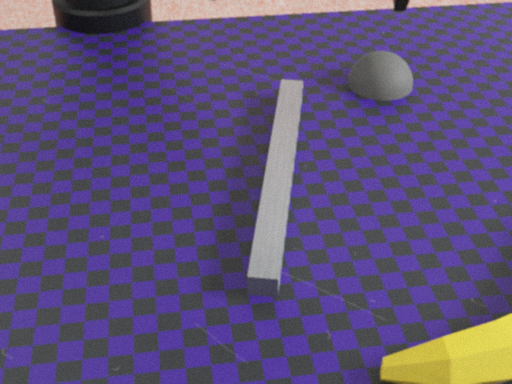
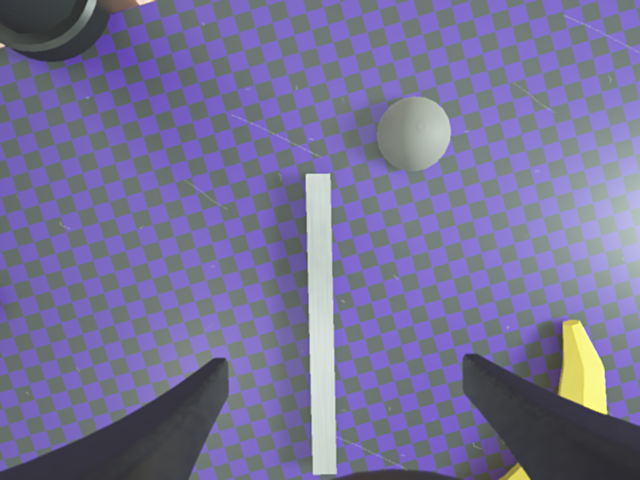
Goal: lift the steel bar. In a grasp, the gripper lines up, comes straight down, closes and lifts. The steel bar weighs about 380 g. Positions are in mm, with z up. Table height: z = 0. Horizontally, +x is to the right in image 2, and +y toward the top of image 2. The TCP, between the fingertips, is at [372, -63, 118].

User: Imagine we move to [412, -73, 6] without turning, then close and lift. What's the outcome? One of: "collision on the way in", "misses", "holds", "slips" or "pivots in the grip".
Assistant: collision on the way in

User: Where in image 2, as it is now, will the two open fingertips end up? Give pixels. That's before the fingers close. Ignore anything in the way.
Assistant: [322, 324] and [459, 321]

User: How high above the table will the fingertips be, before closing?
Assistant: 6 mm

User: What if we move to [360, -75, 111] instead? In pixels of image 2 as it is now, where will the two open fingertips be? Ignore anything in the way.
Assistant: [205, 396] and [428, 392]

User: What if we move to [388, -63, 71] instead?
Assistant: [278, 340] and [459, 337]

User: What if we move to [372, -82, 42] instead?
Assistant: [258, 354] and [415, 352]

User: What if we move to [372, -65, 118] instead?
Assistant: [228, 381] and [462, 377]
